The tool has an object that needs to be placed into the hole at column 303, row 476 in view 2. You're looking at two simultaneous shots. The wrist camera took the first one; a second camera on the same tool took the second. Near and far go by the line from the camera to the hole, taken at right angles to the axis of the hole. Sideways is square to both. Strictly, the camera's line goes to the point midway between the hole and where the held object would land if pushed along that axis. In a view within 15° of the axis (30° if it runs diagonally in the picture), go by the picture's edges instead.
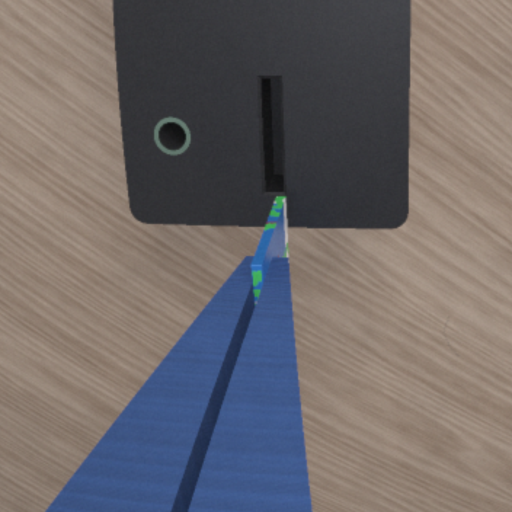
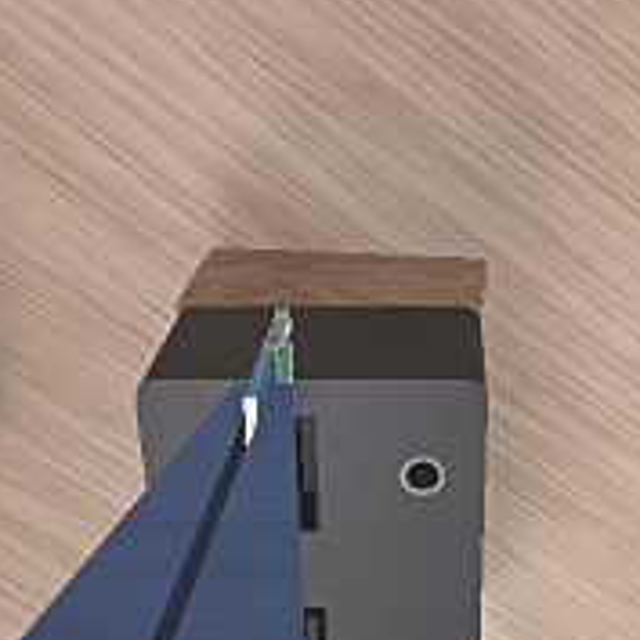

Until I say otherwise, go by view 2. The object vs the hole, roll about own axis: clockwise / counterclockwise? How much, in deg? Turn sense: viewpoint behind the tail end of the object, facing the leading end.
0.7° clockwise
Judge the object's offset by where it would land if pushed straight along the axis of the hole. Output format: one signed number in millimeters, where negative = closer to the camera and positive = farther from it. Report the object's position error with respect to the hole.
-23.7
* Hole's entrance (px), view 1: [271, 137]
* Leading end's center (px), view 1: [283, 244]
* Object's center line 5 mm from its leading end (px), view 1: [280, 254]
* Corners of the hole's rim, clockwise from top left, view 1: [260, 78], [279, 79], [283, 193], [265, 192]
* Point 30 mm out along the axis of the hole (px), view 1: [244, 183]
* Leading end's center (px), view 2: [286, 368]
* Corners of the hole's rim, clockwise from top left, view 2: [289, 419], [311, 419], [317, 531], [295, 531]
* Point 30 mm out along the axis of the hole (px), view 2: [279, 588]
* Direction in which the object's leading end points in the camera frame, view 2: [-0.05, -0.33, 0.94]
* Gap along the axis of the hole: 1.6 mm
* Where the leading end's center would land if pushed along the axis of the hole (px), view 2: [287, 364]
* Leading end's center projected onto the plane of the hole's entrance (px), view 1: [284, 241]
